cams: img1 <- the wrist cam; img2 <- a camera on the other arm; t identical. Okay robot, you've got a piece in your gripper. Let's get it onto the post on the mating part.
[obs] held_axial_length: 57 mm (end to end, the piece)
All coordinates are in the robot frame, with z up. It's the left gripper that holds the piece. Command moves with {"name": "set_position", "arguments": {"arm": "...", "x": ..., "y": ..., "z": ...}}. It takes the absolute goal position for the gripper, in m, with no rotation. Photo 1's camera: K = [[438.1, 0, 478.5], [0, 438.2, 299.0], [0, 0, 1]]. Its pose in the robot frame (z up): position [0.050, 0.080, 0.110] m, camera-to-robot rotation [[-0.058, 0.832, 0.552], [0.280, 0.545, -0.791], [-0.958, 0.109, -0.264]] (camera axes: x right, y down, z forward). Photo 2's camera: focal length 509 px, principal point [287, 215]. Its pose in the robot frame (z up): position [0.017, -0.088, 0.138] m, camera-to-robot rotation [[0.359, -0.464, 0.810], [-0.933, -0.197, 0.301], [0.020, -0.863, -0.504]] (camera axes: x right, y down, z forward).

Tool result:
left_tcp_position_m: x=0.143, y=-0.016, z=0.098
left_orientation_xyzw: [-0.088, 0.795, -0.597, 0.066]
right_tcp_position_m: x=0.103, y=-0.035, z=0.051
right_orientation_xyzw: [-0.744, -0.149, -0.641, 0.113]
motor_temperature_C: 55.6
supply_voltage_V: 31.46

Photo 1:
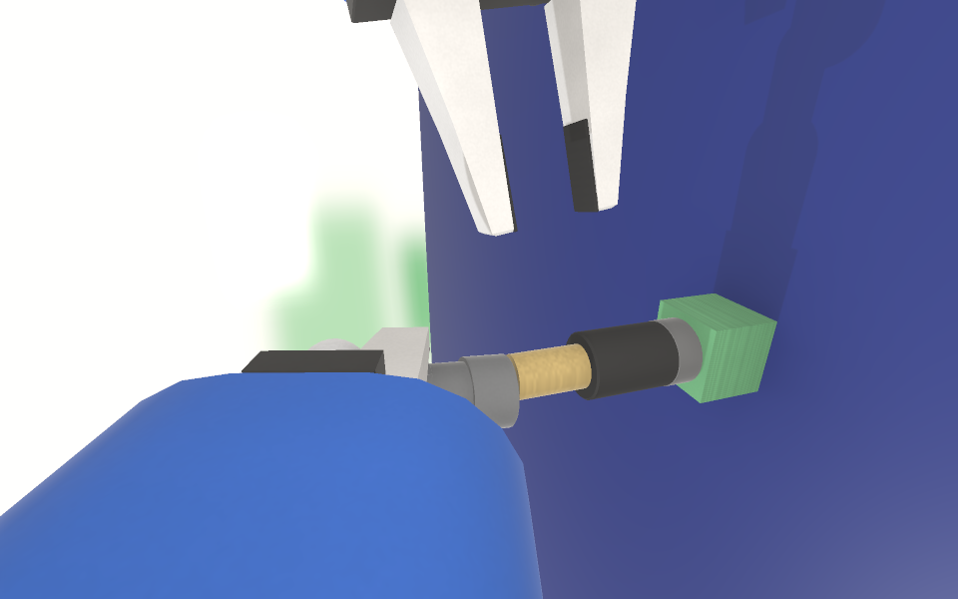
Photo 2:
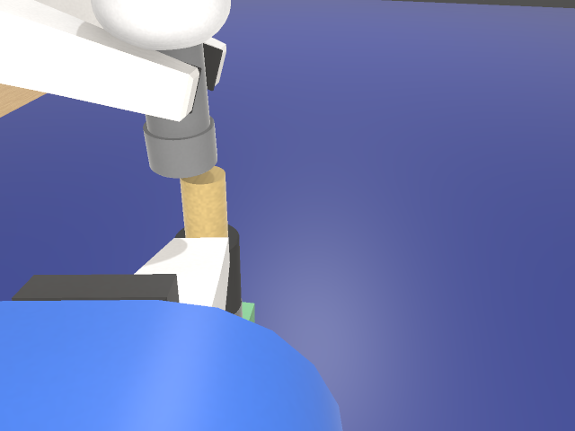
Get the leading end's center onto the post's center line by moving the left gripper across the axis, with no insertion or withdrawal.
{"name": "set_position", "arguments": {"arm": "left", "x": 0.144, "y": -0.022, "z": 0.098}}
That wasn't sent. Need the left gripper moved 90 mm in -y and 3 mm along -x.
{"name": "set_position", "arguments": {"arm": "left", "x": 0.140, "y": -0.106, "z": 0.098}}
